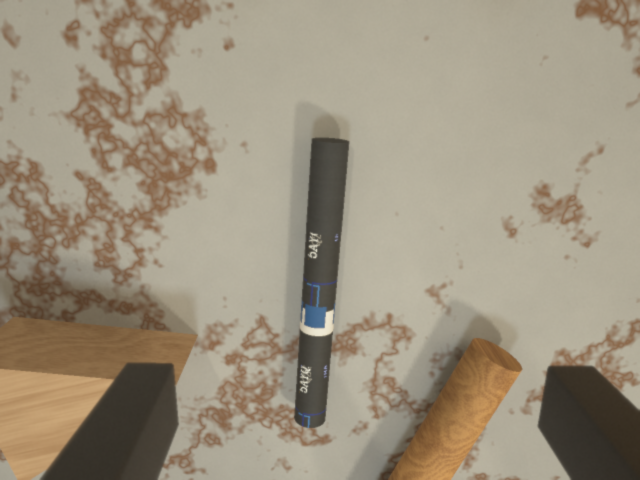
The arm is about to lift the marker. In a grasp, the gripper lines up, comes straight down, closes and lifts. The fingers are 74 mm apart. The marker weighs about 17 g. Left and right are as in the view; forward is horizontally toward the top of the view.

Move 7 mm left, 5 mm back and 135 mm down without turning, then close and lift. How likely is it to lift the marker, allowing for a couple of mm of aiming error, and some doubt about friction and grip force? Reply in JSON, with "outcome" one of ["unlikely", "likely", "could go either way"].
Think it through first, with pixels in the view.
Open fingertips: (236, 227) and (400, 229)
Their height above the table: 7 mm
Way in: clear.
The fingers overlap it by 9 mm from their tips.
Width at the pads: 16 mm
Once gripped, the pads press on it head-on.
Weight: about 17 g
Center of mass: (319, 290), 30 mm horizontally from the middle of where it's gripped
The pads can hold that.
Answer: {"outcome": "likely"}

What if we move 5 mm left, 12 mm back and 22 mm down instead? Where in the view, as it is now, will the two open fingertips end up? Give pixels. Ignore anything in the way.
(183, 383) and (480, 385)

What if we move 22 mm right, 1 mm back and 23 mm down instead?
(289, 342) and (590, 344)

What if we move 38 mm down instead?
(211, 312) and (484, 314)
